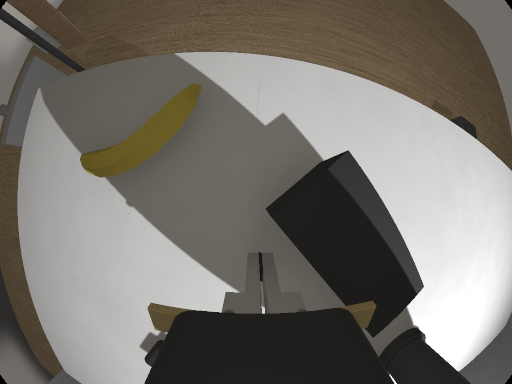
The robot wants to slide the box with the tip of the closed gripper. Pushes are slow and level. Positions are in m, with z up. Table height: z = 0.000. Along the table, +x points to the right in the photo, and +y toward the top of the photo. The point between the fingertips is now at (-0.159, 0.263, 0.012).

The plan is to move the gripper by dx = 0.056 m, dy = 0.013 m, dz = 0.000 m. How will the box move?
It slides, and turns clockwise by about 15° (seen from above).

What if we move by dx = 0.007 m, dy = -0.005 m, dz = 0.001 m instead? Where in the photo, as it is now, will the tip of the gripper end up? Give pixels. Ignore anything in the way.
(267, 263)
